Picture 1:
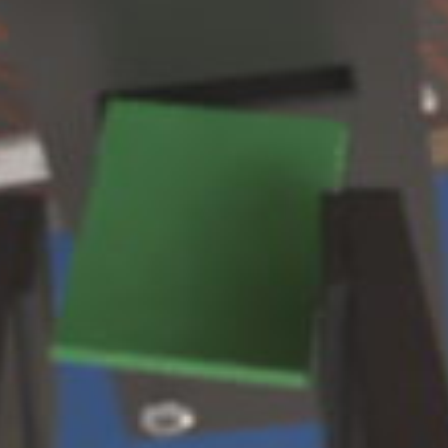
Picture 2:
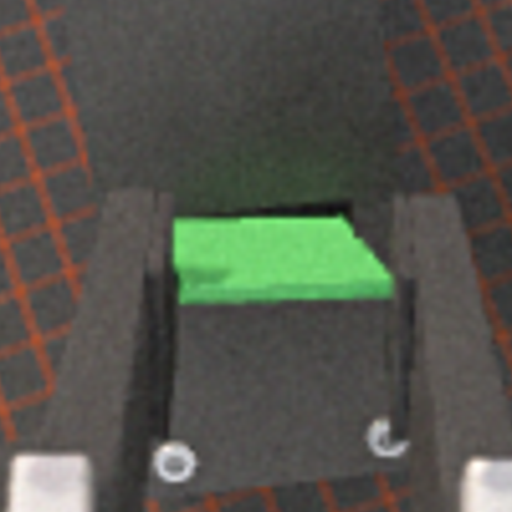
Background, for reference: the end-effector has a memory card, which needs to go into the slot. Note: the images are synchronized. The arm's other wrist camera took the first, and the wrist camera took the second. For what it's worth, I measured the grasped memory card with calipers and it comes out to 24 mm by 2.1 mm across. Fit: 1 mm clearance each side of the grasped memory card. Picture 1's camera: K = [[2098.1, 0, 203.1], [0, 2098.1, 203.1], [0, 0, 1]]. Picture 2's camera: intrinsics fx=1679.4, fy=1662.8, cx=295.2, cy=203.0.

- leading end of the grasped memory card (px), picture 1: (226, 116)
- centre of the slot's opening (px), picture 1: (225, 96)
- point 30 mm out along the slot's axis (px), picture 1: (229, 322)
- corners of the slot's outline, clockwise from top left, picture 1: (96, 97), (349, 67), (353, 96), (103, 124)
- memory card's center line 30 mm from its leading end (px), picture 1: (180, 350)
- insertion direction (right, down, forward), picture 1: [-0.01, -0.73, 0.68]
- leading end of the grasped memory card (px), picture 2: (250, 226)
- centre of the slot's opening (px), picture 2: (252, 228)
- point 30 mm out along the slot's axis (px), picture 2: (246, 298)
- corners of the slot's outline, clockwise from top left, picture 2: (153, 226), (347, 202), (350, 231), (157, 254)
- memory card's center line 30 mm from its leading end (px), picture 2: (285, 286)
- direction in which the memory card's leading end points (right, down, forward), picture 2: [-0.16, -0.22, 0.96]
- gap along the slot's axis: 2.0 mm
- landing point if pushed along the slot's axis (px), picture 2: (251, 222)
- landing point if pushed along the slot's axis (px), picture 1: (226, 103)
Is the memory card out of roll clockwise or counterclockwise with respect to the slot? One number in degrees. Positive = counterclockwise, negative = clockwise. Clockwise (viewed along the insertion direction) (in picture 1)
-7.8
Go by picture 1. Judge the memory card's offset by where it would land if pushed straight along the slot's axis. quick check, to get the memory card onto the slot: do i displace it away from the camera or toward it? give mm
toward the camera, 0.9 mm
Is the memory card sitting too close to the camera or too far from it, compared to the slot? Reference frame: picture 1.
Too far
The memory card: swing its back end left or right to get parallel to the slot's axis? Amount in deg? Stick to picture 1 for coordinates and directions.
right, 8.9°
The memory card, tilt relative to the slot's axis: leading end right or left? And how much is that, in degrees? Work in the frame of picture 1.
right, 8.9°
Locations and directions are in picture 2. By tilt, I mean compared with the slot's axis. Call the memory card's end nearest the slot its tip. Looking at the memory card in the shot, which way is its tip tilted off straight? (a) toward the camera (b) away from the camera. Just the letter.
b
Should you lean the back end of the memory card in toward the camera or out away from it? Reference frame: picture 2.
away
